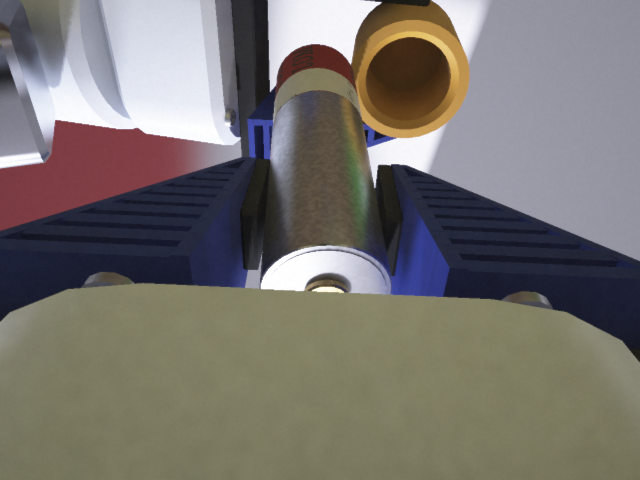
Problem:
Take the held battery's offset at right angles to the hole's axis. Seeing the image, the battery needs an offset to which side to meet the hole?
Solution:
The right
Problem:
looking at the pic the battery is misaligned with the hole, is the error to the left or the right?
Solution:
to the left
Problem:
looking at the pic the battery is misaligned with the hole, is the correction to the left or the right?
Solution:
to the right
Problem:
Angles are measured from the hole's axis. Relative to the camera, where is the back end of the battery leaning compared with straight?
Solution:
Away from the camera
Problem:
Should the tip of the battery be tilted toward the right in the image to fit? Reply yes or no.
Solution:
yes
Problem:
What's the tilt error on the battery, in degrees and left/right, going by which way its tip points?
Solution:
7.8° left
